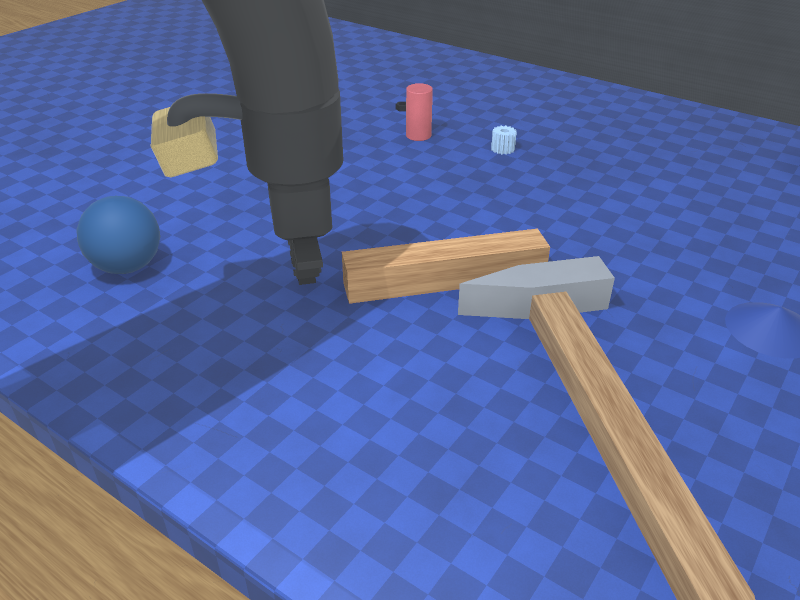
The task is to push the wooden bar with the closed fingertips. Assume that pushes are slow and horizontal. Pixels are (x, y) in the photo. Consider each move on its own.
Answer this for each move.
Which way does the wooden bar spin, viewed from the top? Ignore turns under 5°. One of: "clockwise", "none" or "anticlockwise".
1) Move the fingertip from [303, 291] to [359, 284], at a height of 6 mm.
none
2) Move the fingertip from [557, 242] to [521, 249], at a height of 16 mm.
none
